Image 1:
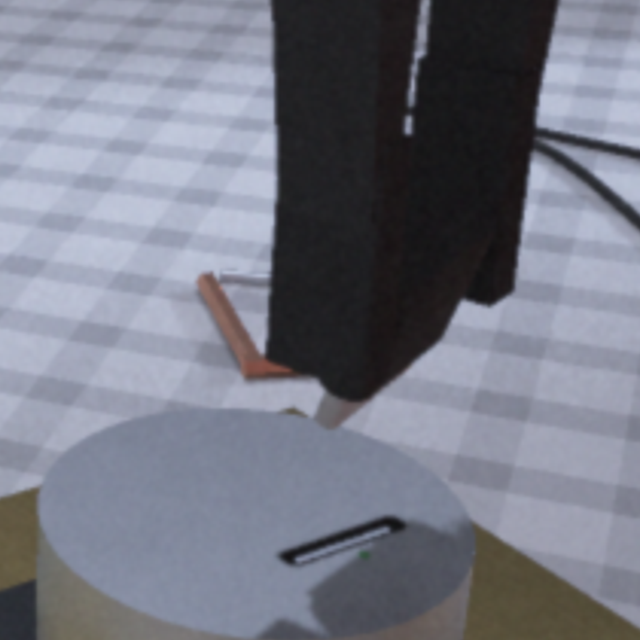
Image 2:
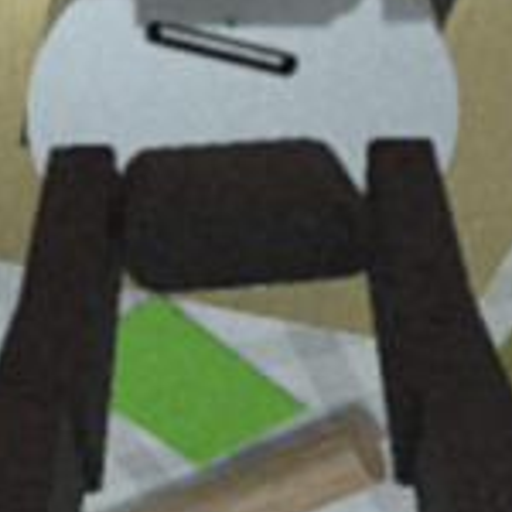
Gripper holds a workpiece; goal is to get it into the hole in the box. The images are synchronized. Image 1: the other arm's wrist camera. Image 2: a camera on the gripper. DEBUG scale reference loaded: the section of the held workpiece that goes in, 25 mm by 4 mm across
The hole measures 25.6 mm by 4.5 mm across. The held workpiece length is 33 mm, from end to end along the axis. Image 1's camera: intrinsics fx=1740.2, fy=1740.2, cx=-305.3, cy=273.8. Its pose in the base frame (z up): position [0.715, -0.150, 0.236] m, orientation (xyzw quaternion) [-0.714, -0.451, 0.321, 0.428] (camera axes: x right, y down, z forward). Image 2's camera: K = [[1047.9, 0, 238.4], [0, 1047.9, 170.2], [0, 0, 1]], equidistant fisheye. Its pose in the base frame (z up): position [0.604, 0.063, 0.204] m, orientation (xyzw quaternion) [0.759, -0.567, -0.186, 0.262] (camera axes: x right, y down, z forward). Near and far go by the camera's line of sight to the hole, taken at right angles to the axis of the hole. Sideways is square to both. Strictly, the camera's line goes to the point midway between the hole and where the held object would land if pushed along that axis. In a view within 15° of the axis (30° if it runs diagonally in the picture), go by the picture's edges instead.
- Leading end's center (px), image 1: (363, 391)
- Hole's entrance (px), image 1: (343, 540)
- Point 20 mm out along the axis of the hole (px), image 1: (353, 441)
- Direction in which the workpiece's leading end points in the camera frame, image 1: [-0.06, 0.73, 0.68]
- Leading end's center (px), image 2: (224, 154)
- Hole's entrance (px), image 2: (222, 48)
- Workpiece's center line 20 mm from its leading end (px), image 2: (240, 206)
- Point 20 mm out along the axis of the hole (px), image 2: (222, 118)
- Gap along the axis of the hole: 30.0 mm
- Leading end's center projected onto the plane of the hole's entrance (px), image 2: (223, 43)
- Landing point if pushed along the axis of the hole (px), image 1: (347, 543)
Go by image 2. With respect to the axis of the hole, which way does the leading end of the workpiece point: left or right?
Left
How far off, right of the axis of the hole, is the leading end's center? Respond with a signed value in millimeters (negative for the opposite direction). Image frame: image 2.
0.2
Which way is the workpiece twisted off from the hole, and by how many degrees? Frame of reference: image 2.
Counterclockwise, 18°
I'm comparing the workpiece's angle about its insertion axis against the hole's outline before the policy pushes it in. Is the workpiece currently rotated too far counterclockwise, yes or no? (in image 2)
Yes.
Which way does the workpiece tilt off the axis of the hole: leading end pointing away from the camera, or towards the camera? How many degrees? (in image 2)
19 degrees away
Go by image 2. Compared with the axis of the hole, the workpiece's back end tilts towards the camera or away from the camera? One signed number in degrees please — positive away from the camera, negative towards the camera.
-19
